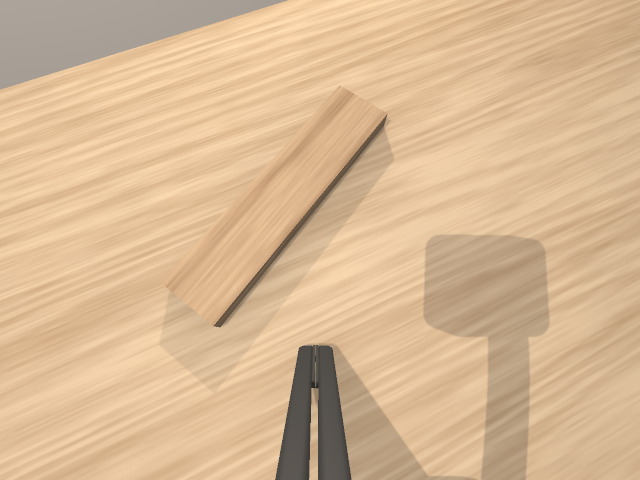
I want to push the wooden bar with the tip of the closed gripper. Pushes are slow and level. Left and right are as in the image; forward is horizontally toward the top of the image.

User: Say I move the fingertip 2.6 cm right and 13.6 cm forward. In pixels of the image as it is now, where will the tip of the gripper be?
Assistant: [355, 129]

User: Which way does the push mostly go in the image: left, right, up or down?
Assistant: up

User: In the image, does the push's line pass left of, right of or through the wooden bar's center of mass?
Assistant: Right of it

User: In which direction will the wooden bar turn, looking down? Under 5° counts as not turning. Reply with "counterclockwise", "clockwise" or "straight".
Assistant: counterclockwise
